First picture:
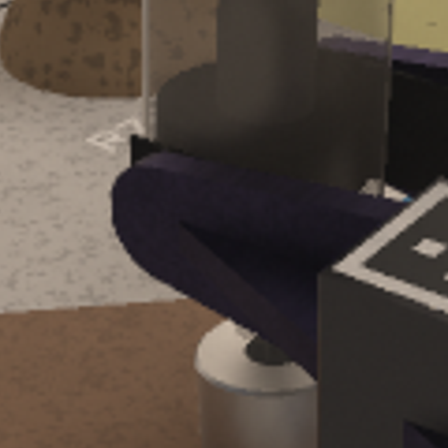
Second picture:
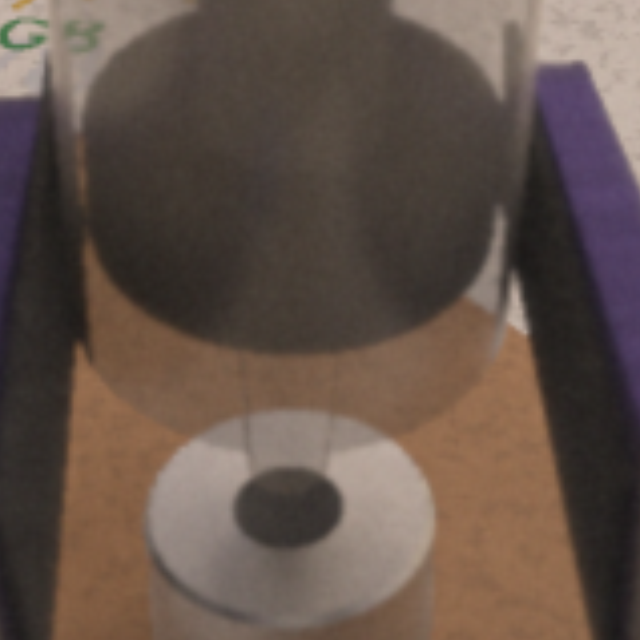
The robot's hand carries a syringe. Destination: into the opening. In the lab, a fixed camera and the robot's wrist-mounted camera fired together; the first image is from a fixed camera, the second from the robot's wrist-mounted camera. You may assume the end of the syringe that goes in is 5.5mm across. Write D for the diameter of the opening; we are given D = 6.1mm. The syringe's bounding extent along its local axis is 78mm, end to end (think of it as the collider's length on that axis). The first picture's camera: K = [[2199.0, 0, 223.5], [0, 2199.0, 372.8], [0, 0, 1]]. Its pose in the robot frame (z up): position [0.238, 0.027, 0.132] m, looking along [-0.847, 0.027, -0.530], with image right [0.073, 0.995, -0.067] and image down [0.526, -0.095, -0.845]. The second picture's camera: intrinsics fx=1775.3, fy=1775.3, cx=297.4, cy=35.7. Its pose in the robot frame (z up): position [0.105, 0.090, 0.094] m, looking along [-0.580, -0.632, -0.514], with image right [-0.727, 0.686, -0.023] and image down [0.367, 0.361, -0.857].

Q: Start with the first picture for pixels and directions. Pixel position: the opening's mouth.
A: (276, 348)

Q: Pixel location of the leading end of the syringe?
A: (260, 330)

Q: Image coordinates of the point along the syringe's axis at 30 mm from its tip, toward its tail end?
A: (267, 43)

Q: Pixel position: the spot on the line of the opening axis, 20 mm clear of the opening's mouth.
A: (264, 162)

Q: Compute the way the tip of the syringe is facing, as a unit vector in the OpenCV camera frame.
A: [-0.01, 0.84, 0.54]

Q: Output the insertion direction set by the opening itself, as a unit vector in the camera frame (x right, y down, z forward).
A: [0.07, 0.85, 0.53]

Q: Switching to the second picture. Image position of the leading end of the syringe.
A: (287, 462)

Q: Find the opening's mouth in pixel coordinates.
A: (288, 506)

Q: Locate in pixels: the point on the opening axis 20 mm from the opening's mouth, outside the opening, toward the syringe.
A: (277, 211)

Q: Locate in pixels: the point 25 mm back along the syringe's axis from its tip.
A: (293, 100)

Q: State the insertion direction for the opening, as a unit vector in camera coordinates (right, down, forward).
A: [0.02, 0.86, 0.51]

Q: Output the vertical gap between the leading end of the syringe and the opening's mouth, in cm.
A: 0.14 cm

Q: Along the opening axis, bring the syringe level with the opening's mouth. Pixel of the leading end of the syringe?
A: (288, 481)

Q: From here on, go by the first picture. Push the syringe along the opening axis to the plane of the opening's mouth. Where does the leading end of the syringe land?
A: (261, 343)

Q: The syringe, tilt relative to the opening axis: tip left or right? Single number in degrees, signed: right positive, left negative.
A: -4

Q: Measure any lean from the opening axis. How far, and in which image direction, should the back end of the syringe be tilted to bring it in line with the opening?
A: 4° to the left

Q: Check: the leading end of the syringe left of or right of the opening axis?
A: left

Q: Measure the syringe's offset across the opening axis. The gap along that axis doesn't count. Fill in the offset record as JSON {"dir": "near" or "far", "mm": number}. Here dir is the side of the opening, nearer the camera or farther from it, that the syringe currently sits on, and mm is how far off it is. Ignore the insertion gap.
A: {"dir": "far", "mm": 1.2}

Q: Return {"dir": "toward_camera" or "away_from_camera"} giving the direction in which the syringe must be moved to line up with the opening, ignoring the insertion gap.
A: {"dir": "toward_camera"}

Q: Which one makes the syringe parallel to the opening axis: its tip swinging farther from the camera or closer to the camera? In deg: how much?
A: closer, 1°
